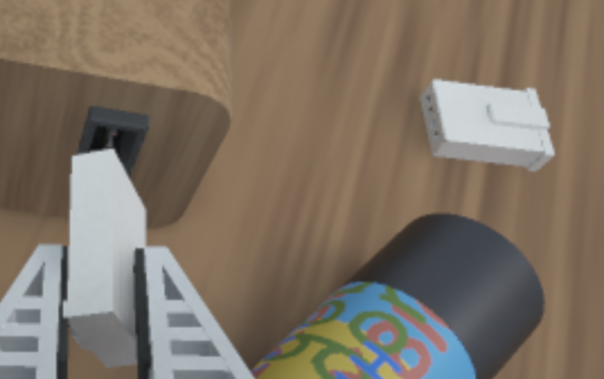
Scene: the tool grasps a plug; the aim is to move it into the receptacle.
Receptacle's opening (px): (107, 159)
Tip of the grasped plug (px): (110, 181)
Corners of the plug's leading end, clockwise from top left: (72, 154), (113, 147), (144, 206), (107, 212)
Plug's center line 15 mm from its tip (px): (109, 282)
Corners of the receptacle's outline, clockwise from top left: (96, 125), (138, 132), (117, 189), (79, 183)
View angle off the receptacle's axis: 55 deg
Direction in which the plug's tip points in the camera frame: [0.01, -0.87, 0.49]
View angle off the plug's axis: 57 deg
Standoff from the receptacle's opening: 9.8 mm
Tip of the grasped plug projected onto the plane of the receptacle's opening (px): (114, 123)
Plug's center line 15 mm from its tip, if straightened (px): (102, 281)
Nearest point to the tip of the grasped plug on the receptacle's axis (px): (102, 215)
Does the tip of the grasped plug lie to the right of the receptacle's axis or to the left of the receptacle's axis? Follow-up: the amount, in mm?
0.7 mm right
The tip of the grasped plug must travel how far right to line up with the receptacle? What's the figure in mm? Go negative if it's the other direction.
-0.7
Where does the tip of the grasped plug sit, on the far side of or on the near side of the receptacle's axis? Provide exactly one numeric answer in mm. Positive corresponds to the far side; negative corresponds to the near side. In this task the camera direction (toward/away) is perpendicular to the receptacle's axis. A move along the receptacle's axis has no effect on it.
-9.0
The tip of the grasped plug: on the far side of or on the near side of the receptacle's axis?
Near side
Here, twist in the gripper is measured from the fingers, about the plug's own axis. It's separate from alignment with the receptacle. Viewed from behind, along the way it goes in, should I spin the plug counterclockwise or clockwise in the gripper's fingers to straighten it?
clockwise
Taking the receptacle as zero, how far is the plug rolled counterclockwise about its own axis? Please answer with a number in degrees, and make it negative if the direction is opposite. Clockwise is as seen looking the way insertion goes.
28
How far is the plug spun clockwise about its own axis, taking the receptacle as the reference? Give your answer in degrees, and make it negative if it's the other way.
-28
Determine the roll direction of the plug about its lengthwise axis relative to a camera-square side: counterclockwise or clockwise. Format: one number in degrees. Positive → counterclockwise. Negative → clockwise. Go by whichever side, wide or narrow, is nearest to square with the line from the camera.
18
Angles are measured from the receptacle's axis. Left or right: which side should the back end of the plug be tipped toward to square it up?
Left
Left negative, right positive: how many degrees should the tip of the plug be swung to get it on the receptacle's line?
3°
